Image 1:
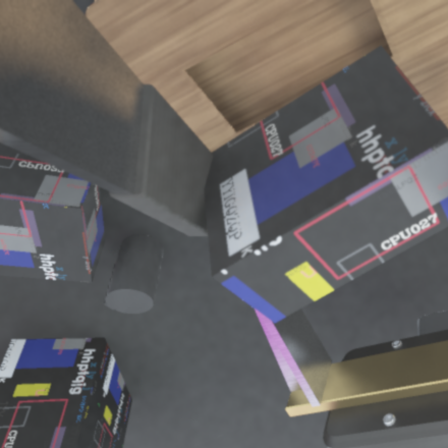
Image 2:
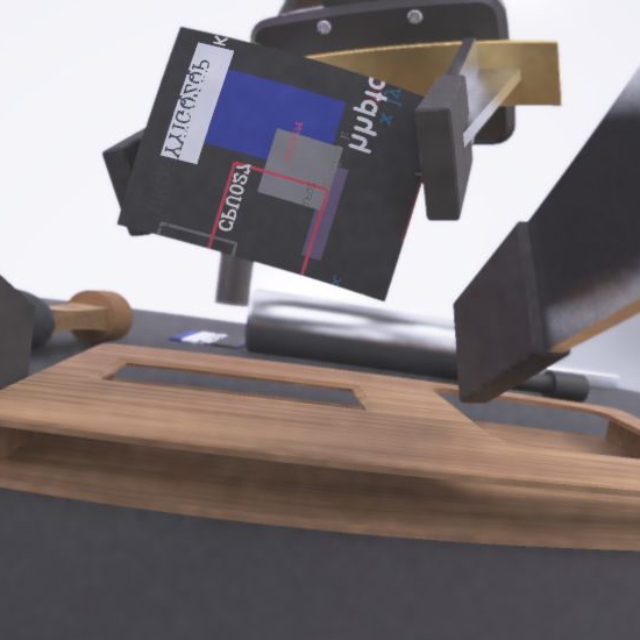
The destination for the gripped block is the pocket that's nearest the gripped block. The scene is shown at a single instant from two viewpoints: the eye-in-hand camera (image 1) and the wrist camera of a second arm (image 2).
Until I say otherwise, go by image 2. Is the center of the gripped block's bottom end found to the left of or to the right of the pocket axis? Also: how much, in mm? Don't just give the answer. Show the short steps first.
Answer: Leading end at (251, 261), pocket at (235, 381)
Gap along the axis ≈ 28.6 mm
Pushed straight in, it lands at (237, 388)
Its miss has a component of 2.0 px to the right
Scale that way ≈ 4.31 px/mm
Offset = 2.0 / 4.31 = 0.5 mm
Answer: 0.5 mm right

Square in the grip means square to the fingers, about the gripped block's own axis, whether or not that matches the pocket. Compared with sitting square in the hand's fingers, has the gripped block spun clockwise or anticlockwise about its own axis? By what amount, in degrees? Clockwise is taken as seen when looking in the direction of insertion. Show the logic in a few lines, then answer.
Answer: Across its leading end, its midline runs from (128, 227) to (374, 299)
Square in the fingers, that would run from (151, 233) to (372, 298)
So it's rolled about 26° anticlockwise
Answer: 26 degrees anticlockwise

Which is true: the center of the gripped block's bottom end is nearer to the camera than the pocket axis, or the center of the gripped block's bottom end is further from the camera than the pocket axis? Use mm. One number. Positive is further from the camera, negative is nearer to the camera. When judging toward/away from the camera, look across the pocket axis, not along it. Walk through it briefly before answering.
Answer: Image 2: leading end at (251, 261), pocket at (235, 381)
Image 1: leading end at (310, 135), pocket at (291, 64)
Let g be the gap along the axis, d the offset away from image 2's camera, and s the offset to the right in image 2
s ≈ 0.5 mm
In image 2 it looks 26.7 mm out along the axis: 0.98 g + 0.19 d = 26.7
In image 1 it looks 18.9 mm out along the axis: 0.46 g - 0.77 d - 0.44 s = 18.9
Solving: g = 28.7 mm, d = -7.7 mm
Answer: -7.7

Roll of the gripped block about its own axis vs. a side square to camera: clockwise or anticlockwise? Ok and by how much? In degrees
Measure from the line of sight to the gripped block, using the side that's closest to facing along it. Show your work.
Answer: Across its leading end, its midline runs from (128, 227) to (374, 299)
Square to the camera, that would run from (128, 227) to (374, 298)
So it's rolled about 1° clockwise
Answer: 1 degree clockwise

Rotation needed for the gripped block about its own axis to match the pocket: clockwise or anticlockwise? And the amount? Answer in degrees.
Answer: 1 degree clockwise

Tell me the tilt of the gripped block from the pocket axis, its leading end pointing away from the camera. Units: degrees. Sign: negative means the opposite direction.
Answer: 1

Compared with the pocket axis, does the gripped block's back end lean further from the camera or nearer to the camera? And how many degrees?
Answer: 1 degree nearer
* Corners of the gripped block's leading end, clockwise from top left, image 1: (201, 158), (380, 45), (411, 113), (252, 209)
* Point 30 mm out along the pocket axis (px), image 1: (294, 118)
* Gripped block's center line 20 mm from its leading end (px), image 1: (326, 176)
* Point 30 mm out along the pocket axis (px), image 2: (250, 255)
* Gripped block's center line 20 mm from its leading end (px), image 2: (278, 175)
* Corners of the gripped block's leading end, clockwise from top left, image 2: (116, 224), (139, 230), (365, 296), (385, 302)
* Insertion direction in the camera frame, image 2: [-0.12, 0.97, 0.23]
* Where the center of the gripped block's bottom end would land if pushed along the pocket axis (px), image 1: (305, 83)

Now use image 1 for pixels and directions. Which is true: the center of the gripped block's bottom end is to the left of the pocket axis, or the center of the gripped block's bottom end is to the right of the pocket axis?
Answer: Right
